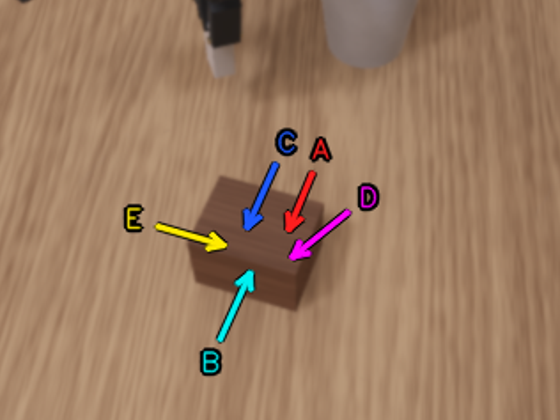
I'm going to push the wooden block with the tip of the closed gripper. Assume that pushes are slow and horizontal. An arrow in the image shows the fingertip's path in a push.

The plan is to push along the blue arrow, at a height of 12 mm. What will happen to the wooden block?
It slides, and turns counterclockwise by about 20° (seen from above).
